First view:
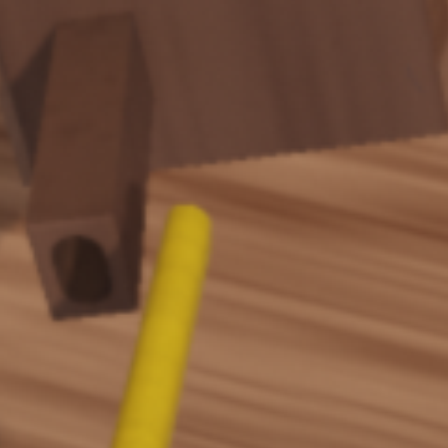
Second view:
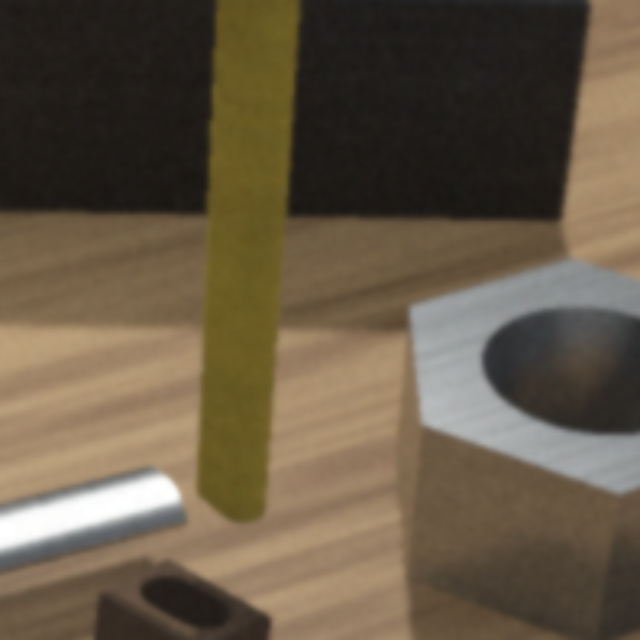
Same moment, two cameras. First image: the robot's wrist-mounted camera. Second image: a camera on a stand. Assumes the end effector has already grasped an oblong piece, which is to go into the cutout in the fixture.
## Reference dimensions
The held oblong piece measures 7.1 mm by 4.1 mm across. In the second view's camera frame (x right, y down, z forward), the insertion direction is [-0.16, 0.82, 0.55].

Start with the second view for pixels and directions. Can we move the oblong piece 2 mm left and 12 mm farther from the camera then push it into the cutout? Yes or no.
No. That move goes the wrong way. Tilt the oblong piece's rear end 4.3° right and 6.1° farther from the camera, pivoting on its tip. Turn it 13.1° counterclockwise, as seen from its rear end. Move the oblong piece 2 mm left and 12 mm closer to the camera. Then guide it straight in.
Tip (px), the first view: (188, 233)
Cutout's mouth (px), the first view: (81, 271)
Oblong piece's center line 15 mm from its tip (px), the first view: (160, 357)
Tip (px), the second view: (230, 502)
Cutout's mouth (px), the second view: (186, 601)
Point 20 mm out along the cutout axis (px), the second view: (217, 383)
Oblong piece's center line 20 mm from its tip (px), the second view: (242, 298)
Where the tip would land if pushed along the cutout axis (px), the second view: (226, 529)
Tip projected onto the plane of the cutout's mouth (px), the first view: (189, 213)
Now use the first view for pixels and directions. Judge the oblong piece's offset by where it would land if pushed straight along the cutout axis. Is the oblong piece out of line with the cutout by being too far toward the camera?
Yes
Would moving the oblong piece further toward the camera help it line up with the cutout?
No
